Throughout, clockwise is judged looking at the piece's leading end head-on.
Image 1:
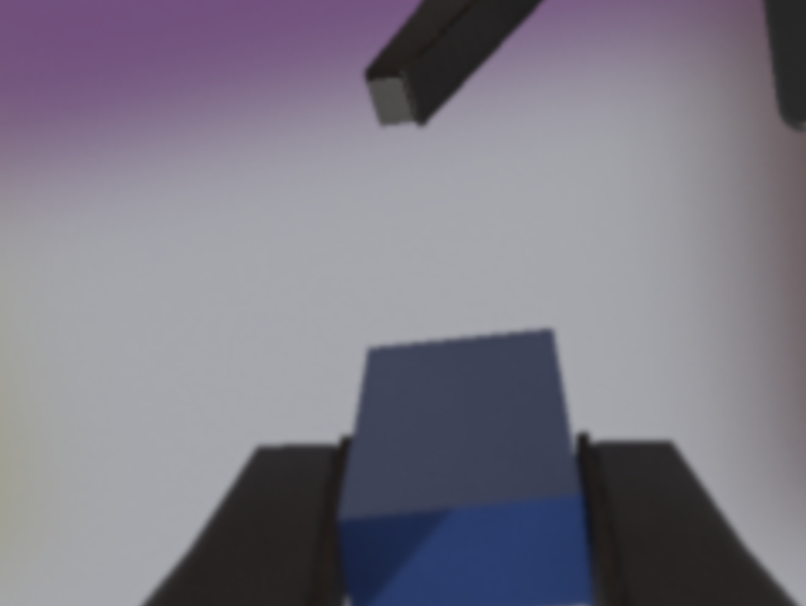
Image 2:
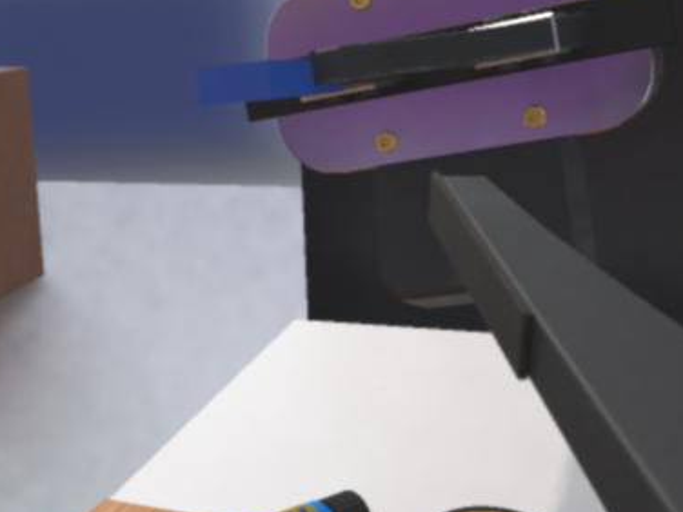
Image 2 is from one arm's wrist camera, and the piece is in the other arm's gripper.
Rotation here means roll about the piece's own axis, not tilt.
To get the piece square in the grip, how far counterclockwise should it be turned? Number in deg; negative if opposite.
6
